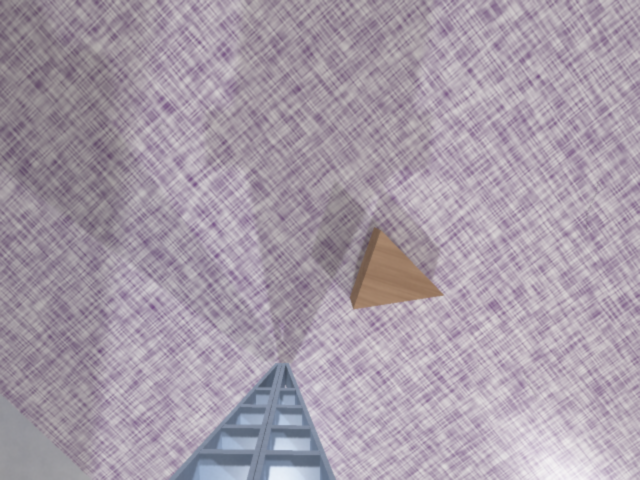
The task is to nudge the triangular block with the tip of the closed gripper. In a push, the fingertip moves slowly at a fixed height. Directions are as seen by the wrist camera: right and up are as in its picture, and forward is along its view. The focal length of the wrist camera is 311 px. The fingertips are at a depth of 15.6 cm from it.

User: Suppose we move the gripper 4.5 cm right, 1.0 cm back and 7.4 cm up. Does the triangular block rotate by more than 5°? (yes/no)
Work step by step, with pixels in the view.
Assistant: The push goes from (282, 373) to (376, 225).
In the view, it goes mostly up.
The center of mass is at (388, 274).
The push's line passes left of the center of mass.
Pushing up, left of the center of mass, turns it clockwise.
Answer: yes
